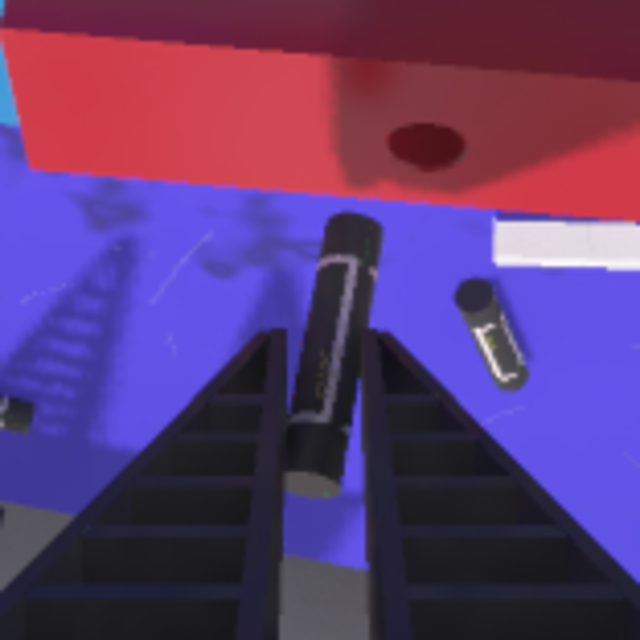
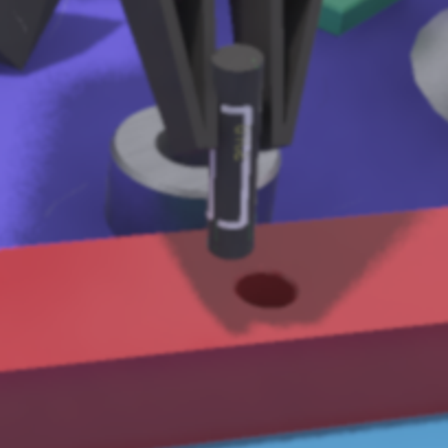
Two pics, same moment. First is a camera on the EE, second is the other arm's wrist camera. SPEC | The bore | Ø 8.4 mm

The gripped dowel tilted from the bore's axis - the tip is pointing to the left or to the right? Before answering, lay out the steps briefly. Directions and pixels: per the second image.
Tip at (230, 245)
20 mm back along its center line: (235, 117)
If it were straight, that would be at (248, 115)
The difference has a component of 12.7 px to the left
At about 8.04 px/mm, that's 12.7 / 8.04 = 1.6 mm
Its back end leans asin(1.6 / 20) = 5° that way, so its tip points to the right
So: right
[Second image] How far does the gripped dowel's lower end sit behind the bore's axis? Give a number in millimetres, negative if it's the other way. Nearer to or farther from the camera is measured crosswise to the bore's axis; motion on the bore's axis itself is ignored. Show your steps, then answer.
The second image: tip at (230, 245), bore at (265, 288)
The first image: tip at (355, 228), bore at (425, 147)
Let g be the gap along the axis, d the offset away from the second image's camera, and s the offset to the right in the second image
s ≈ -5.5 mm
In the second image it looks 4.8 mm out along the axis: 0.8 g + 0.59 d + 0.01 s = 4.8
In the first image it looks 8.8 mm out along the axis: 0.83 g - 0.5 d + 0.25 s = 8.8
Solving: g = 9.5 mm, d = -4.6 mm
So: -4.6
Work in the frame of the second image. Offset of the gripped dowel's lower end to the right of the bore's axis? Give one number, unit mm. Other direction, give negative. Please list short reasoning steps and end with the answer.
Tip at (230, 245), bore at (265, 288)
Gap along the axis ≈ 9.5 mm
Pushed straight in, it lands at (222, 302)
Its miss has a component of 40.7 px to the left
Scale that way ≈ 7.35 px/mm
Offset = 40.7 / 7.35 = 5.5 mm
So: -5.5
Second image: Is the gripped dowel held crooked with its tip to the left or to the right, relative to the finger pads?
right
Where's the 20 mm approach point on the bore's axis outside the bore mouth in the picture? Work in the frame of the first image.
(418, 313)
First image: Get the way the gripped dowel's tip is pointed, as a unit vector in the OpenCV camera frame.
[0.17, -0.81, 0.56]
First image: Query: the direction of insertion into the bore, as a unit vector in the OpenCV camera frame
[0.08, -0.82, 0.57]
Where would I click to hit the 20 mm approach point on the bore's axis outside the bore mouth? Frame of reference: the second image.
(285, 166)
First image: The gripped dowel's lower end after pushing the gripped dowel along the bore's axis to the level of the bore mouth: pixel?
(360, 153)
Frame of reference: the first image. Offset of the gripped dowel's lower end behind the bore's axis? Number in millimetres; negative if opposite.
1.8
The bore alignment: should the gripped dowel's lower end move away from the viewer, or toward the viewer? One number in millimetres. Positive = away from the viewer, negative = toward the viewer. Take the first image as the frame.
-1.8
